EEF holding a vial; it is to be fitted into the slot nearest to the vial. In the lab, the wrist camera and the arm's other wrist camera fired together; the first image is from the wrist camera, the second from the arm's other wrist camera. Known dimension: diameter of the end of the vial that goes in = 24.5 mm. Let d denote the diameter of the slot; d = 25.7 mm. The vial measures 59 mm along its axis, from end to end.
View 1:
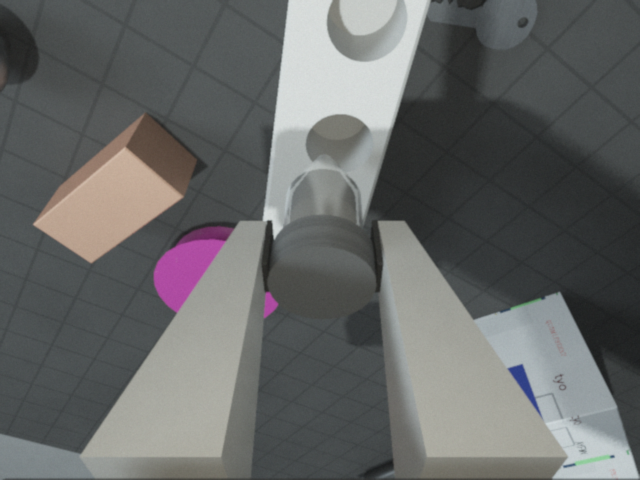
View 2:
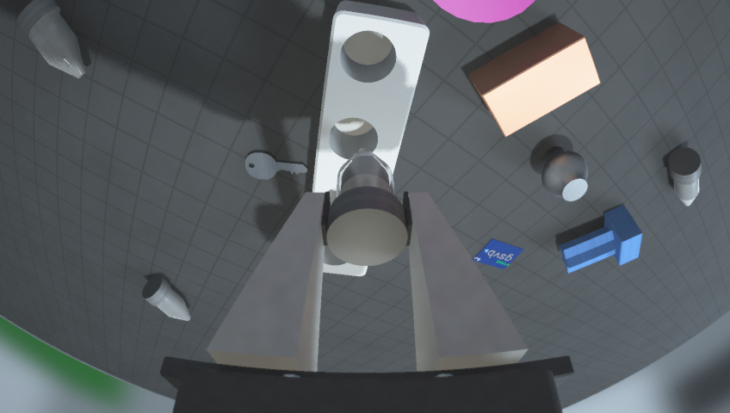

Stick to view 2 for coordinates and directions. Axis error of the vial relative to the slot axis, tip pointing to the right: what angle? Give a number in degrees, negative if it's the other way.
-1.1

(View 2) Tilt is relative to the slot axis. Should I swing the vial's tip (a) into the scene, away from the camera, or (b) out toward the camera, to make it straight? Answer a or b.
b

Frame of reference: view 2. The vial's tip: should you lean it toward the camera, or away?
toward

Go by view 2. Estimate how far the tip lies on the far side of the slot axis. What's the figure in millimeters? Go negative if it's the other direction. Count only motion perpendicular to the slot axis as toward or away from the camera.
0.1

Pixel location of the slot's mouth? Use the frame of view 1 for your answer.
(339, 145)

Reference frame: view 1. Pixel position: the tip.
(324, 161)

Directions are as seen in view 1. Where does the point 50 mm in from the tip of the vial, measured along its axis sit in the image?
(322, 261)

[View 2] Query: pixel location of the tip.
(364, 153)

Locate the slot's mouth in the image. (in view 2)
(353, 139)

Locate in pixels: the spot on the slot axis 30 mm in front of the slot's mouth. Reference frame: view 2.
(351, 173)

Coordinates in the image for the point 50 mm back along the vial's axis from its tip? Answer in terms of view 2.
(366, 222)

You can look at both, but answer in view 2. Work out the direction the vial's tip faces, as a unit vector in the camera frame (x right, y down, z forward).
[-0.02, -0.64, 0.77]

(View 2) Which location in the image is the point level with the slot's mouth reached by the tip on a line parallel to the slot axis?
(364, 140)

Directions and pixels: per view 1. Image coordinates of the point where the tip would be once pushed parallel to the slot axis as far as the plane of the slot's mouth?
(324, 144)
